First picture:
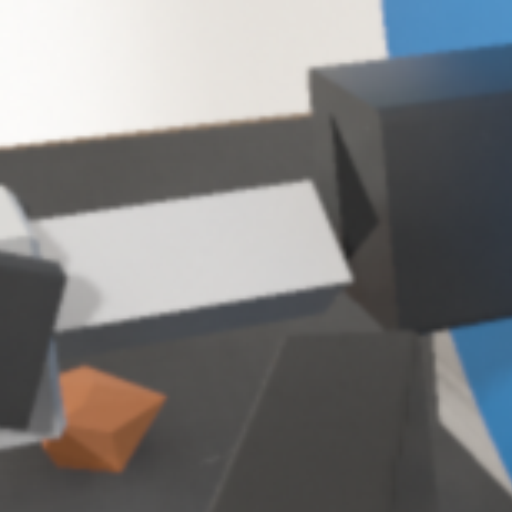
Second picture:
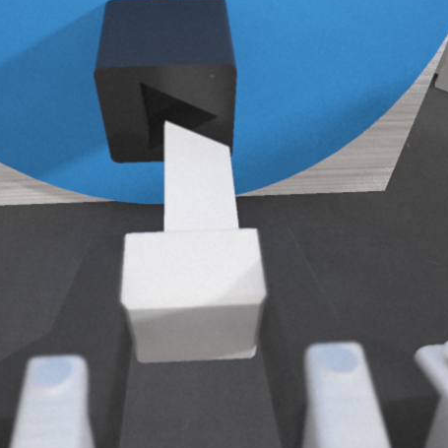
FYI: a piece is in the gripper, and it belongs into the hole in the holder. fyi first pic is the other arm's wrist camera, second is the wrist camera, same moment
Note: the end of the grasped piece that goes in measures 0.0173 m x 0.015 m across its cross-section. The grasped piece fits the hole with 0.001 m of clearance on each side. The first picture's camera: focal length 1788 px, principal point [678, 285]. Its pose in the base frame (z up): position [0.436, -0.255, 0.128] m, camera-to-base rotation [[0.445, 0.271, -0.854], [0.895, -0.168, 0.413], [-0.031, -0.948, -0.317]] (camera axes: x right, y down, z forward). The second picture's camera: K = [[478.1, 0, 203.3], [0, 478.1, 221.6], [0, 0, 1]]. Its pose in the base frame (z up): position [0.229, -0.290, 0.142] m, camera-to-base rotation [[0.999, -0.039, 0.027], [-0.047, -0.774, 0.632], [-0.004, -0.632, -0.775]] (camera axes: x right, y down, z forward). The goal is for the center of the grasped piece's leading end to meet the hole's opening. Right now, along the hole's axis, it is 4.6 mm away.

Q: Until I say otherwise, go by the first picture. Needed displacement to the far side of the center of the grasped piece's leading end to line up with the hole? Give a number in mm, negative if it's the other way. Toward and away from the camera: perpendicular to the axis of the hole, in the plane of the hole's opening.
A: 2.5
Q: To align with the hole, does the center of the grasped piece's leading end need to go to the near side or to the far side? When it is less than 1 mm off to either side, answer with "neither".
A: Far side
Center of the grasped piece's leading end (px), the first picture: [328, 258]
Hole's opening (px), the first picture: [350, 199]
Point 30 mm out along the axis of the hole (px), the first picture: [102, 236]
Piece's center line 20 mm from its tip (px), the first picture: [162, 285]
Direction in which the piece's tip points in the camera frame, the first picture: [0.90, -0.17, 0.41]
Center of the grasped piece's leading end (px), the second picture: [188, 148]
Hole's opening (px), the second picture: [169, 118]
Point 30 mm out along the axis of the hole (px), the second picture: [169, 213]
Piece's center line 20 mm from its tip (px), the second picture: [190, 210]
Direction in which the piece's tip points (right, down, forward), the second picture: [-0.05, -0.77, 0.63]
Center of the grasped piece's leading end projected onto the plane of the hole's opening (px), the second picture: [187, 136]
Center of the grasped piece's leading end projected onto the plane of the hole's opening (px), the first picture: [365, 252]
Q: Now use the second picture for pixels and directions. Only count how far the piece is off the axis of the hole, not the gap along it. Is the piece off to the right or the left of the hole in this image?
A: The right
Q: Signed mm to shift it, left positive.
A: 4.4 mm
